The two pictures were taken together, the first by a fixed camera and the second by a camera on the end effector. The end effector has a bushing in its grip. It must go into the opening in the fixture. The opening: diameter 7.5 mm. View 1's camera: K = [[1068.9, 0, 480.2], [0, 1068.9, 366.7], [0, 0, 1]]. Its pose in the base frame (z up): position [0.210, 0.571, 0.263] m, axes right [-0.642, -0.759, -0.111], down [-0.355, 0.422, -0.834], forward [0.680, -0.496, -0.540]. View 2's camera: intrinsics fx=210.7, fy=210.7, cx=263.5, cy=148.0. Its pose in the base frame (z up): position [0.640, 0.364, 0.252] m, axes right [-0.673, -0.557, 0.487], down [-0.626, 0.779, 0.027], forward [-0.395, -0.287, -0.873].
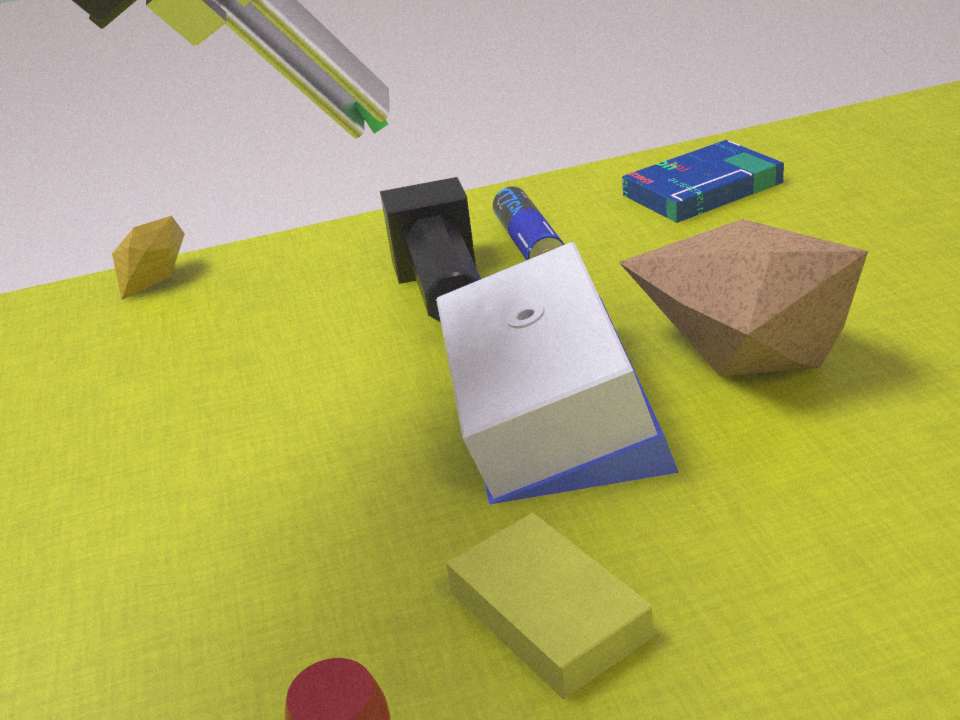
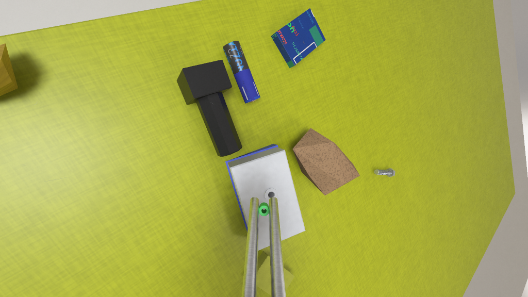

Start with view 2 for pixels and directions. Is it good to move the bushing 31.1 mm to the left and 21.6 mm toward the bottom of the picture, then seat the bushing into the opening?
No. That move goes the wrong way. Swing the bushing's back end 14 deg to the right and 13 deg toward the bottom of the picture, pivoting on its tip. Move the bushing 31.1 mm to the right and 21.6 mm toward the bottom of the picture. Then slide it straight in.
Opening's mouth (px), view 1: (525,313)
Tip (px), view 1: (381,129)
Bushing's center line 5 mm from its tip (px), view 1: (374,118)
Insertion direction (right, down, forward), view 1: [0.37, 0.76, 0.53]
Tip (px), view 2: (263,207)
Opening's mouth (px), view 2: (271,195)
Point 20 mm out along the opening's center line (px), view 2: (276,200)
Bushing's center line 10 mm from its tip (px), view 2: (263,209)
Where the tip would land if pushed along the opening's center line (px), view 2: (244,178)
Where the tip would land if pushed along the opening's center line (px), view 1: (463,302)
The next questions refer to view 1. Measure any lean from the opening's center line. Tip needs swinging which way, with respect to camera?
Away from the camera.
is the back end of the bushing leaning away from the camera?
yes
